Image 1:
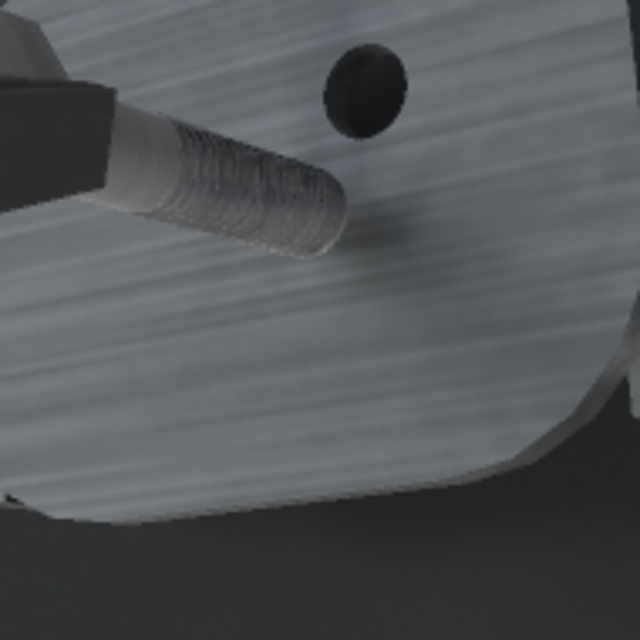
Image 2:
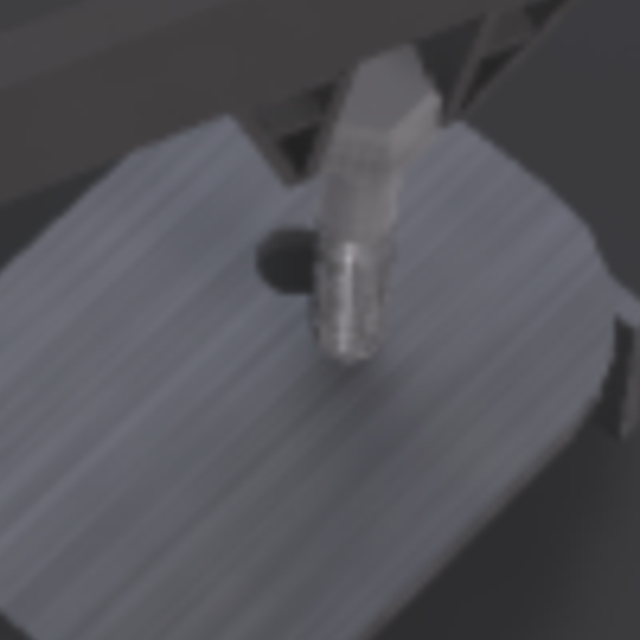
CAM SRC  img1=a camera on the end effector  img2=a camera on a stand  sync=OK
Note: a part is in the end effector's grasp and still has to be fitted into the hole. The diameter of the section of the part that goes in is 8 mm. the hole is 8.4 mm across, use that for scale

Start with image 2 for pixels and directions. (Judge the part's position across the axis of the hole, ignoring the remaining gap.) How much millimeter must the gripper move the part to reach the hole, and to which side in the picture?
5.8 mm to the left

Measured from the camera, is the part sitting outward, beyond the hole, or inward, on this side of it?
Inward
